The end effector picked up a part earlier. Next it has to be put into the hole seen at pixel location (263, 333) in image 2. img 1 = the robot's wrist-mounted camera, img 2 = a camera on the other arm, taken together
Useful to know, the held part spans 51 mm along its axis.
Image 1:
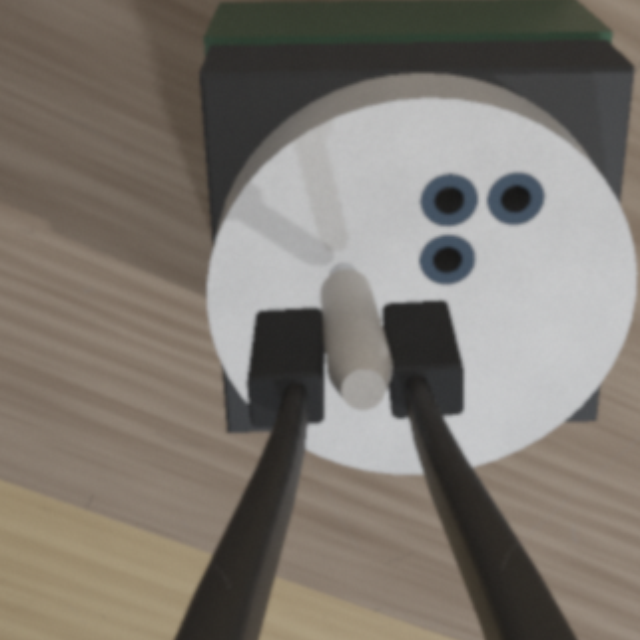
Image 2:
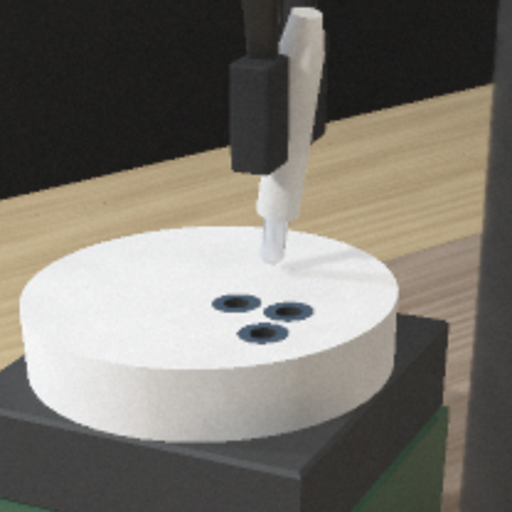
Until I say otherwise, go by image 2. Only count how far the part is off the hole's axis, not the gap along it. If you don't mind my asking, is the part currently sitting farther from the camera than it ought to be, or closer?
farther
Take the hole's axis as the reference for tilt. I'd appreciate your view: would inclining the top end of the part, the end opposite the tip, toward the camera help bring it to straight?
No
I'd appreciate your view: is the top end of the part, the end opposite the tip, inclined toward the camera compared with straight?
Yes
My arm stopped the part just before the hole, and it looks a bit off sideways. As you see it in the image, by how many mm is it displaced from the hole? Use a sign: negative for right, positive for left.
-1.8 mm
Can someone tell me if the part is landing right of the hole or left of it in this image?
It's landing right of it.
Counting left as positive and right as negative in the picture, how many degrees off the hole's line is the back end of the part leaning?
-8°
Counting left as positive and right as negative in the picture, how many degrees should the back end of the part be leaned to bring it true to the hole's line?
8°
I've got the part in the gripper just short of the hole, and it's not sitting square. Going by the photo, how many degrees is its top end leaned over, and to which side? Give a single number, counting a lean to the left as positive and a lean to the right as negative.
-8°
